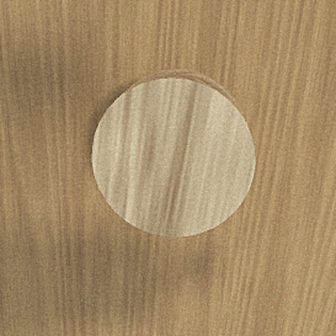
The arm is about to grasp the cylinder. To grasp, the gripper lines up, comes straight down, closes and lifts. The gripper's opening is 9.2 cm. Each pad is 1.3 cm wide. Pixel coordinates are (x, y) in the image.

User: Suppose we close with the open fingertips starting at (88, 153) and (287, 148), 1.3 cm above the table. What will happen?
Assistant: It's held firmly, and lifts cleanly.
